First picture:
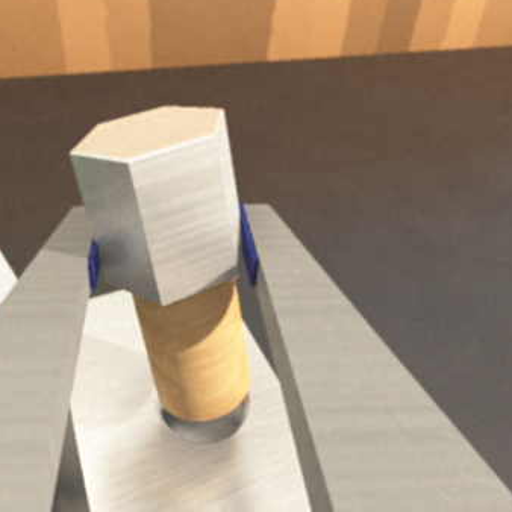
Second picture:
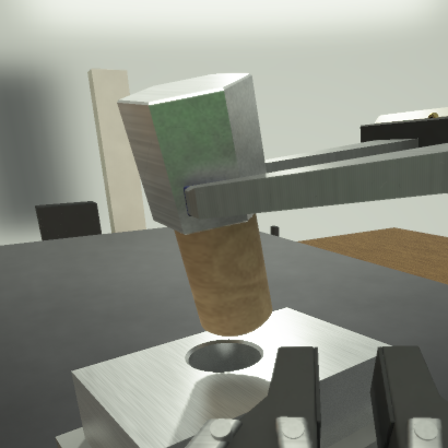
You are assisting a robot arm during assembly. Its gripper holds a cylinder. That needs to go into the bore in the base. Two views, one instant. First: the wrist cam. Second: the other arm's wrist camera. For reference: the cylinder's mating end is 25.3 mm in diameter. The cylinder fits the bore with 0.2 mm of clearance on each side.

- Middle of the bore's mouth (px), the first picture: [201, 394]
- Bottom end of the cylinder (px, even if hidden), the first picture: [204, 384]
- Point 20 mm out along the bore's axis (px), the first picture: [204, 350]
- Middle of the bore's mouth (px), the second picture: [224, 354]
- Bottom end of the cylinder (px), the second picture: [237, 318]
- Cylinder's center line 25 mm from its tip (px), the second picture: [222, 254]
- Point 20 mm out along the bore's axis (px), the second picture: [221, 300]
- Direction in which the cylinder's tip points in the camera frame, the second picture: [0.16, 0.80, 0.58]
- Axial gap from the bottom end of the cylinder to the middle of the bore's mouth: 13 mm
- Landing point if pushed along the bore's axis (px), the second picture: [239, 352]
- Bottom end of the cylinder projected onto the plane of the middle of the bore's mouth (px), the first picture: [202, 412]
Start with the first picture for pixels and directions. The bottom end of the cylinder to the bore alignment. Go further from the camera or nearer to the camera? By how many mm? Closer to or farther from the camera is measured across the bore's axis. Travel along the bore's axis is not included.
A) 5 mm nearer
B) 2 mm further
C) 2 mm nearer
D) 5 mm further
D
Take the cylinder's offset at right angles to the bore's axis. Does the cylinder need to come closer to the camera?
No.
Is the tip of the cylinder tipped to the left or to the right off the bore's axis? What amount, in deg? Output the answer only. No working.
12° right
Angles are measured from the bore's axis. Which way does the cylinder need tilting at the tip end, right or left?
Left
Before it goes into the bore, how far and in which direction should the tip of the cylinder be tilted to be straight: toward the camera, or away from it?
10° away from the camera
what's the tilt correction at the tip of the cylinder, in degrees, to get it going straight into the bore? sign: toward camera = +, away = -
-10°
